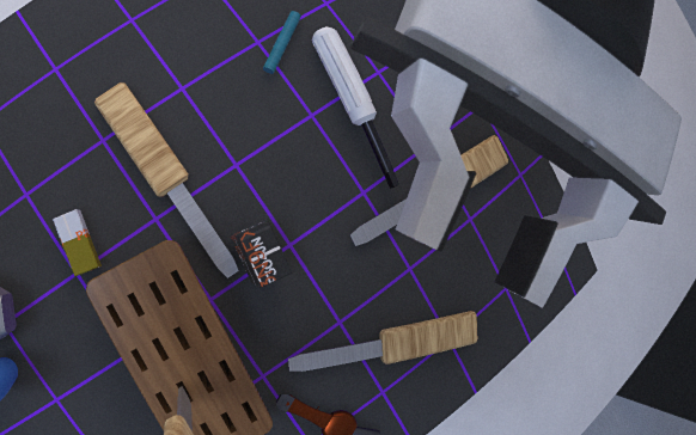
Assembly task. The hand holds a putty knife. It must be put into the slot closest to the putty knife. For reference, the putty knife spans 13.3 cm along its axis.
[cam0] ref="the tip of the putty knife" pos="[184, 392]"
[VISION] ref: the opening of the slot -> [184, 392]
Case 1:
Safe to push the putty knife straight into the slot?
Yes. It's lined up and straight, so guide it straight in.
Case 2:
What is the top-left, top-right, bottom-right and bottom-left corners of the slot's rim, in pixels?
[175, 383], [182, 380], [193, 401], [187, 404]
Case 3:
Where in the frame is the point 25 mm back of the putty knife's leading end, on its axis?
[184, 408]
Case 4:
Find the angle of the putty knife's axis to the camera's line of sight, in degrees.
18
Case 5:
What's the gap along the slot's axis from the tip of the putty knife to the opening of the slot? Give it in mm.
0.2 mm
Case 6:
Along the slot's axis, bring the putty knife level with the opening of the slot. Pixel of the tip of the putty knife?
[184, 392]
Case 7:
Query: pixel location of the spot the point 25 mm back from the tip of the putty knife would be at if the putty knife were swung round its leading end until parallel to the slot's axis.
[184, 408]
